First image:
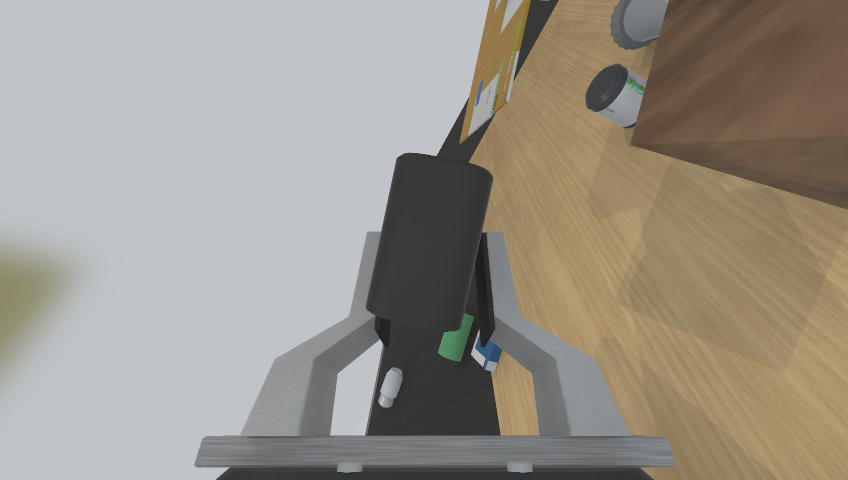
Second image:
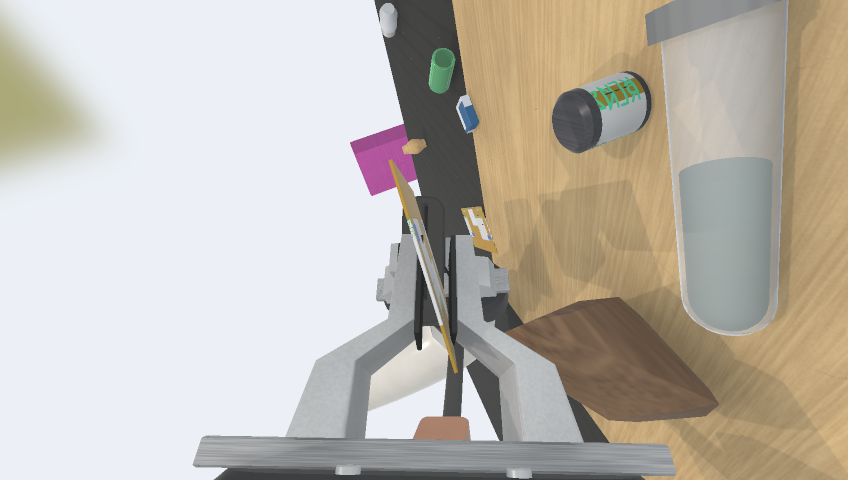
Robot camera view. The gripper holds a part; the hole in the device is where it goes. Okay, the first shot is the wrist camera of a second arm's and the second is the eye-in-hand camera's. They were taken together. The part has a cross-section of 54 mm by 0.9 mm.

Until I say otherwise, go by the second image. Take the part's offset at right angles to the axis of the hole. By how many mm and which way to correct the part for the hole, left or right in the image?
2.3 mm left
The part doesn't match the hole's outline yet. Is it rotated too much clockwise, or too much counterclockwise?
It's rotated too much counterclockwise.
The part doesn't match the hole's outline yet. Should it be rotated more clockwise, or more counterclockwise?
It should be rotated more clockwise.
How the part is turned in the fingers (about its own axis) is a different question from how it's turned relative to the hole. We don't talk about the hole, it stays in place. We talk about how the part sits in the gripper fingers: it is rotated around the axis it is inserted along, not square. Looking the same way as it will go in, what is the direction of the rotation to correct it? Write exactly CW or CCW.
CW
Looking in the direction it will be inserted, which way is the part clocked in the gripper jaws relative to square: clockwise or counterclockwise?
Counterclockwise
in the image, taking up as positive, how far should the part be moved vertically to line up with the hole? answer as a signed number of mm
-6.7 mm
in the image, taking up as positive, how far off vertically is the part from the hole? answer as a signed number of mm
+6.7 mm
